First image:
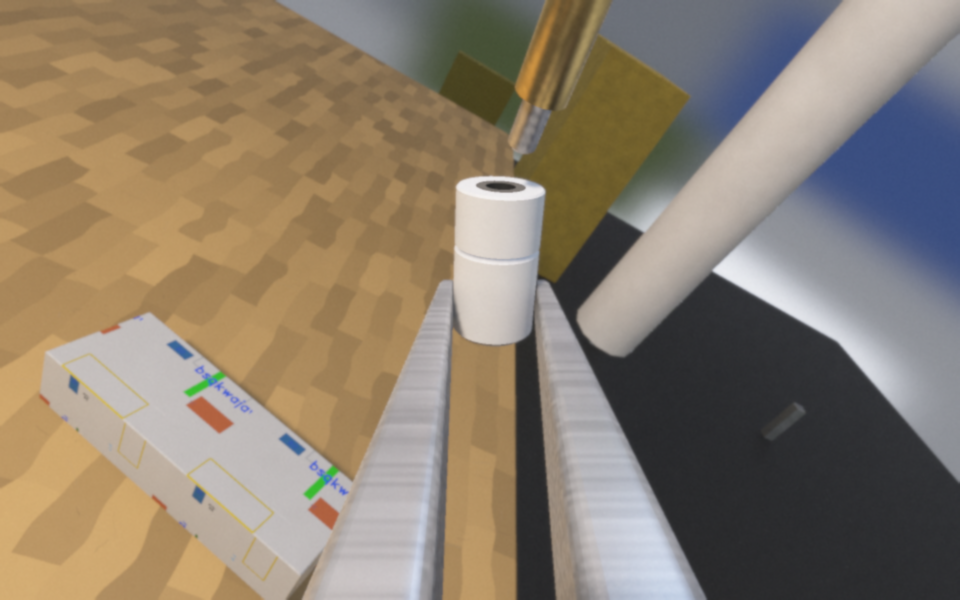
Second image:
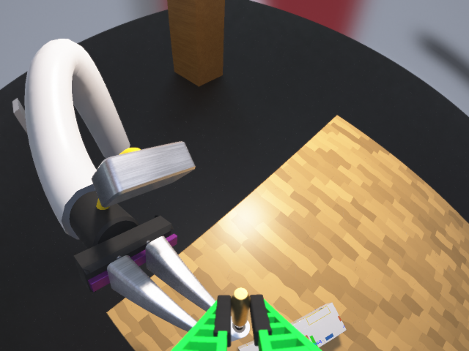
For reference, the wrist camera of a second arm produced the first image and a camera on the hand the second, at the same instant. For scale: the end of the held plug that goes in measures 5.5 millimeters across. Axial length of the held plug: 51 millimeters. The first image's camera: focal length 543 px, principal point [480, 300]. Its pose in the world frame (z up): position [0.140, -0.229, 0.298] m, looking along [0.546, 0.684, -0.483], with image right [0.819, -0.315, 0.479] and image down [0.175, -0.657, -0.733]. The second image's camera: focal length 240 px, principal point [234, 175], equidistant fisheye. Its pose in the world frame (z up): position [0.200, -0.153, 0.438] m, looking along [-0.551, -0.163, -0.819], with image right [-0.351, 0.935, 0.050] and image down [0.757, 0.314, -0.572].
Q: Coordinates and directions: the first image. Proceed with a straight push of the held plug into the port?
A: No. Swing the held plug's tail end 15° left and 21° away from the camera, pivoting on its tip. Move the held plug 3 mm left and 2 mm away from the camera. Then slide it straight in.
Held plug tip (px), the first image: [520, 147]
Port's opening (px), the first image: [500, 186]
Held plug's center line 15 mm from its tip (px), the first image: [549, 73]
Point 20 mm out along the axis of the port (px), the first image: [507, 78]
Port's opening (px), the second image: [238, 326]
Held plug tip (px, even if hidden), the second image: [239, 324]
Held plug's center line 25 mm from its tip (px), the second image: [240, 311]
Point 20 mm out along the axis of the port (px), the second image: [253, 319]
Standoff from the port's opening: 8 mm
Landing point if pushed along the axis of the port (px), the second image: [234, 326]
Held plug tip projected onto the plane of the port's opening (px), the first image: [516, 189]
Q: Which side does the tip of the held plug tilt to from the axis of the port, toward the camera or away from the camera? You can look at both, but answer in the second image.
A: Away
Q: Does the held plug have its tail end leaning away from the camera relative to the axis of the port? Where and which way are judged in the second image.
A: No
